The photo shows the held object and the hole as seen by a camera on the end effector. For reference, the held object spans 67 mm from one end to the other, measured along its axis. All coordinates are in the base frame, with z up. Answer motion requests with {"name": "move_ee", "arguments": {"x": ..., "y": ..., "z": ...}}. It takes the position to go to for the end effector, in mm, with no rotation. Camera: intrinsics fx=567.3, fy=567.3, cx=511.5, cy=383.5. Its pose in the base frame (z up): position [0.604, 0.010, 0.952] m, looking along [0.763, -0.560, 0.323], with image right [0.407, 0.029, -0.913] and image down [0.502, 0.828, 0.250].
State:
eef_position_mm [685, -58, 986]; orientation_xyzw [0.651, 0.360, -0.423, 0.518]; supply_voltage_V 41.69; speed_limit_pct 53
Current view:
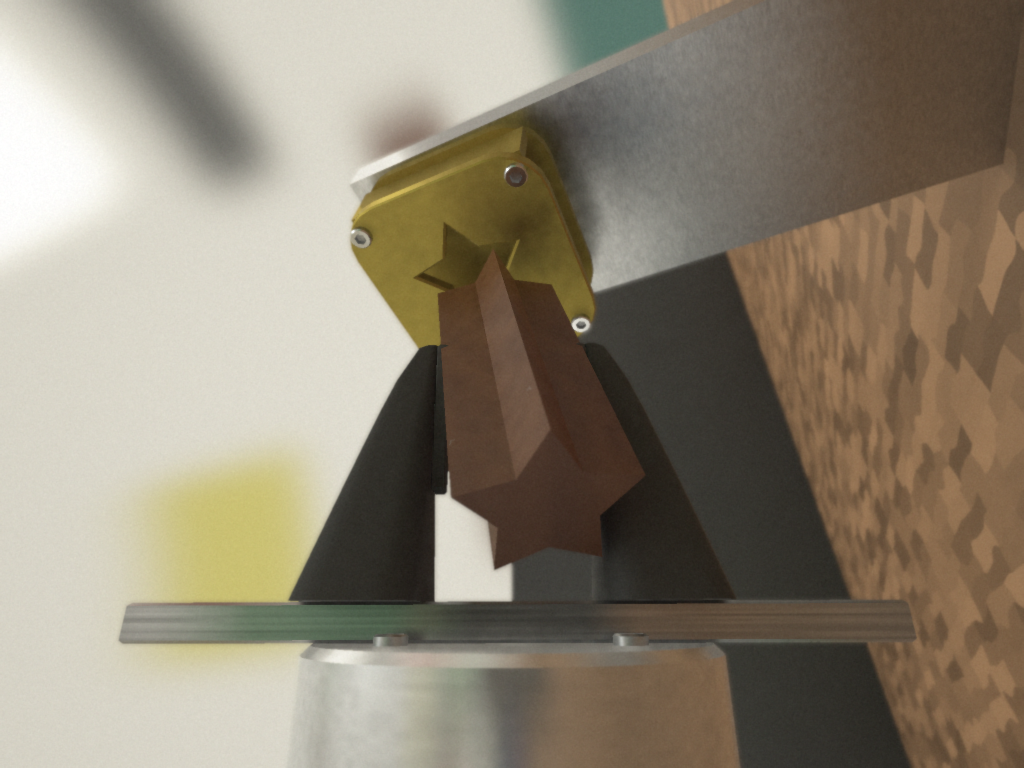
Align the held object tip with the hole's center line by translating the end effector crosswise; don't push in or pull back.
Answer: {"name": "move_ee", "arguments": {"x": 682, "y": -59, "z": 992}}
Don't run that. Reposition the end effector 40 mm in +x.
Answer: {"name": "move_ee", "arguments": {"x": 725, "y": -58, "z": 986}}
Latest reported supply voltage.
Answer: 41.69 V
